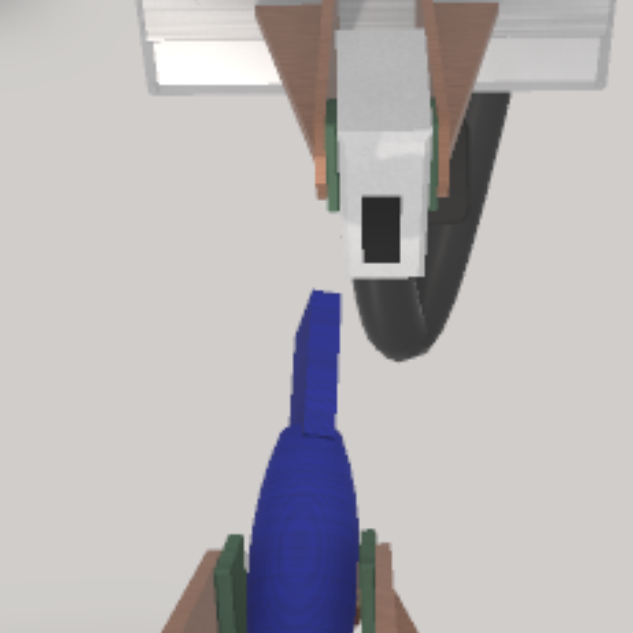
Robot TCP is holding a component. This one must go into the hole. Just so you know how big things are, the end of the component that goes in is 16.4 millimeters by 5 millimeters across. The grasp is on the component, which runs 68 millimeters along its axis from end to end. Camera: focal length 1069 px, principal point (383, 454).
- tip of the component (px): (317, 313)
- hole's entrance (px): (381, 230)
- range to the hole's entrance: 20.9 cm
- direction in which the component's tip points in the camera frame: [0.03, -0.93, 0.37]
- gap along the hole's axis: 26 mm
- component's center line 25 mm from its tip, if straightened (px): (317, 437)
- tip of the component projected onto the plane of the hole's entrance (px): (317, 202)

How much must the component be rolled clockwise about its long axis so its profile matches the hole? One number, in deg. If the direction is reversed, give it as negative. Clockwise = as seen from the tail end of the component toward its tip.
-14

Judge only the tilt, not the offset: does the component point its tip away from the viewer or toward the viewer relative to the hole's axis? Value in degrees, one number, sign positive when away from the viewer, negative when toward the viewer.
-9

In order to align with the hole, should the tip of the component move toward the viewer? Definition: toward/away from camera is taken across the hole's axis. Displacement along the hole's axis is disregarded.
no

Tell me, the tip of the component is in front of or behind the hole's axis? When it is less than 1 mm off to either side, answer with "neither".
in front

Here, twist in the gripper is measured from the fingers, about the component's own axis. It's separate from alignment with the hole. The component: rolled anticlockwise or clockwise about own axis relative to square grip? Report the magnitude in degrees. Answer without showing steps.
15 deg clockwise

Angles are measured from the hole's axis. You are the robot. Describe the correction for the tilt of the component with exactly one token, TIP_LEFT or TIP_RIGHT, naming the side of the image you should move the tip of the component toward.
TIP_LEFT

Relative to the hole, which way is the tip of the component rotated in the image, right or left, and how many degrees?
Right, 3 degrees
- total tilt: 9 deg
